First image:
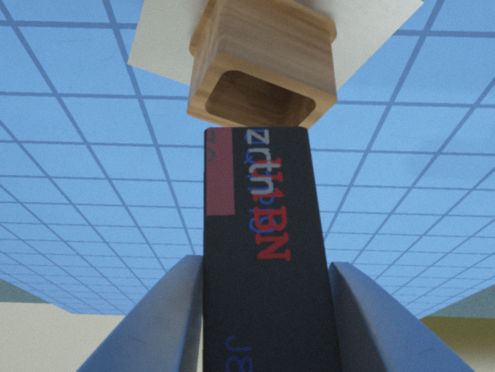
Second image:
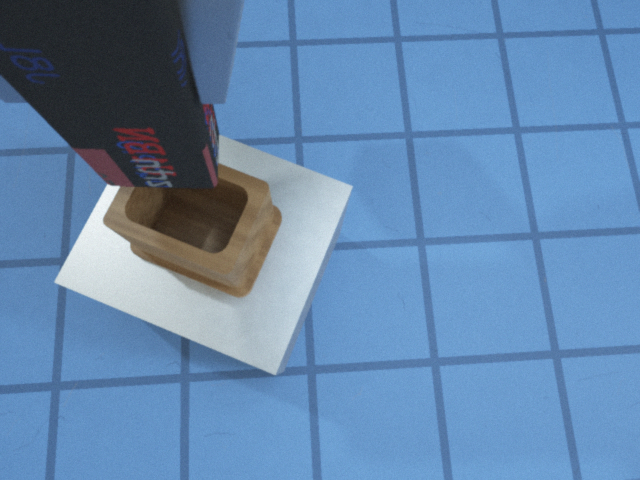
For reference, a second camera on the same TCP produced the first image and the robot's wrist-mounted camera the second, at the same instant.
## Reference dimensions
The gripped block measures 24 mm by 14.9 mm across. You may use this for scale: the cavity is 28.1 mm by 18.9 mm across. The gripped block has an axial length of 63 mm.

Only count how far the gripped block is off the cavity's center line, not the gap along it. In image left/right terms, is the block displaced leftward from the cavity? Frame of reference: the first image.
Yes

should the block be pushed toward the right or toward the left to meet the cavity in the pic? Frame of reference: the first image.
toward the right

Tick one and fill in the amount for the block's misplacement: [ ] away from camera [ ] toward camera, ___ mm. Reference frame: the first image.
Toward camera, 5.6 mm

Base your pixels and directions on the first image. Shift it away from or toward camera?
Away

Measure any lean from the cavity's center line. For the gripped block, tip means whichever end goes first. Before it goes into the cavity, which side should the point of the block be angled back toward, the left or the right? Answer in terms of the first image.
It should be angled back toward the right.

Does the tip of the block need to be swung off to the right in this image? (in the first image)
Yes.

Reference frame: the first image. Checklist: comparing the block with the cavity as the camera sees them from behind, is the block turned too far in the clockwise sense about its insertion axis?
No

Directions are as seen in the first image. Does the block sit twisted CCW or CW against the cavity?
It sits twisted 23° CCW.

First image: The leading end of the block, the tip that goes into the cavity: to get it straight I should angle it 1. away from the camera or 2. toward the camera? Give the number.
1
